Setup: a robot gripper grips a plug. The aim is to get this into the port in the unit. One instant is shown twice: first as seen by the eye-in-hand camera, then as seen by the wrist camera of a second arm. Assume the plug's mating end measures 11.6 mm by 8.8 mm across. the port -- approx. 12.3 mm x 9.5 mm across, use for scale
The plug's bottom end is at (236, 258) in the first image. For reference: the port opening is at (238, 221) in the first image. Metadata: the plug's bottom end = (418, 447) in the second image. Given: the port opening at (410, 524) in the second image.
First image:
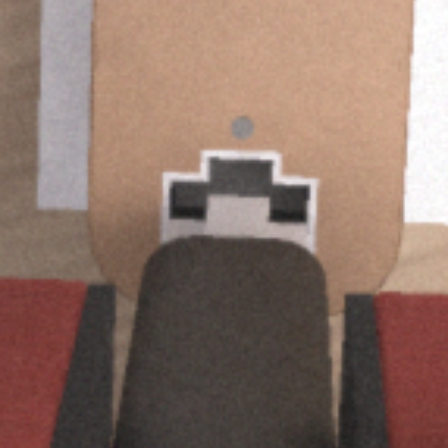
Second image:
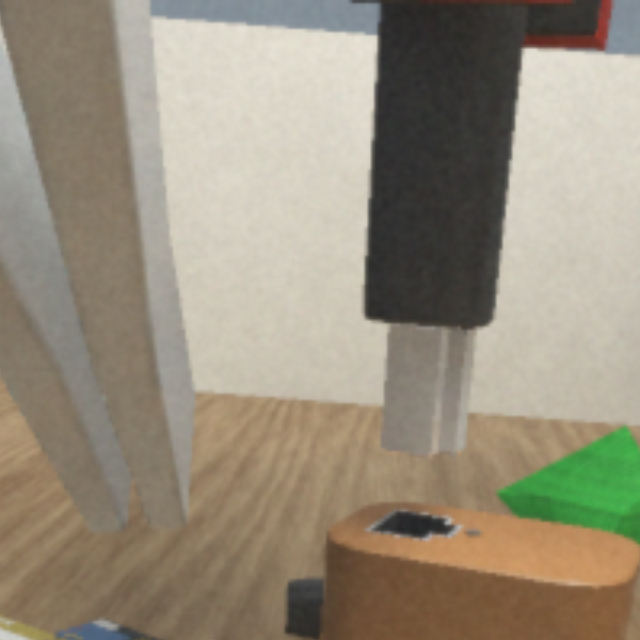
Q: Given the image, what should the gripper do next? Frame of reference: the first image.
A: It's lined up and straight, so slide it straight in.
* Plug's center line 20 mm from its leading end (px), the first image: (231, 347)
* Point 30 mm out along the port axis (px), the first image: (231, 345)
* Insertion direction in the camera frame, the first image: [-0.02, -0.22, 0.98]
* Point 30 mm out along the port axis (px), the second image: (433, 277)
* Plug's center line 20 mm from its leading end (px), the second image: (432, 277)
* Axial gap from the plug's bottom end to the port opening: 10 mm
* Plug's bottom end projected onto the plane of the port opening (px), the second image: (411, 524)
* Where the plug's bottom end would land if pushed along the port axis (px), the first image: (238, 220)
